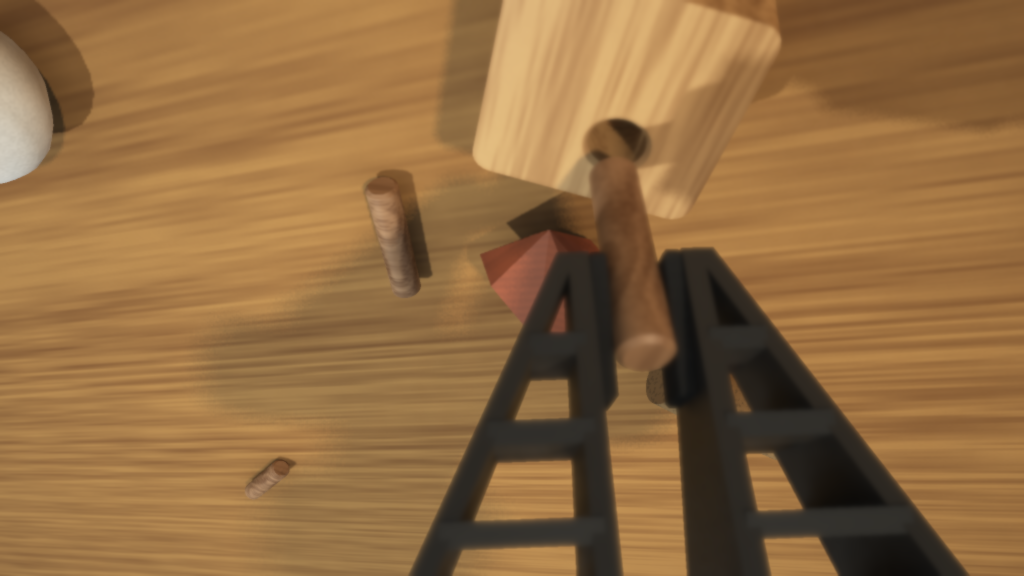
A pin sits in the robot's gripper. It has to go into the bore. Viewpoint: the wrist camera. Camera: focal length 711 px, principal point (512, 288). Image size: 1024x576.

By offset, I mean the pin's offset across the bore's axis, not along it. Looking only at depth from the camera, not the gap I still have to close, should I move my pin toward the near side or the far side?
Toward the near side.

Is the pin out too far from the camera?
Yes

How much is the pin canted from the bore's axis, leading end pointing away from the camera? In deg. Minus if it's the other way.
0

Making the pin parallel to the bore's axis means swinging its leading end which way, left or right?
right

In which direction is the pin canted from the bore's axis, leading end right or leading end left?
left
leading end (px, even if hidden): (612, 172)
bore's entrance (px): (616, 146)
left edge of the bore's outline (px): (587, 143)
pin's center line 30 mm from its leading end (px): (641, 326)
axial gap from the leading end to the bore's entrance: 4 mm
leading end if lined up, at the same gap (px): (614, 162)
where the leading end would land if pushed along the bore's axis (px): (614, 156)
